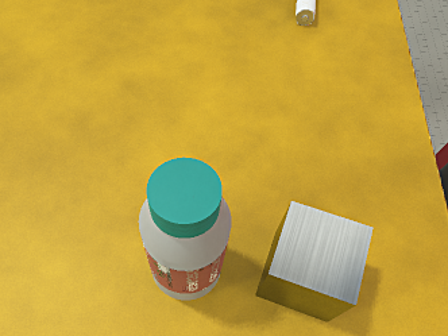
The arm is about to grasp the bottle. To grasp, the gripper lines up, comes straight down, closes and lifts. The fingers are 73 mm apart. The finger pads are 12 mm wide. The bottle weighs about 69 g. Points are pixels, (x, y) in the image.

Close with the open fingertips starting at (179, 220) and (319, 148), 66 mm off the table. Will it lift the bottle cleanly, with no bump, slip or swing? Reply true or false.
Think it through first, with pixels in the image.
Way in: a finger hits the bottle at (184, 204).
Answer: false
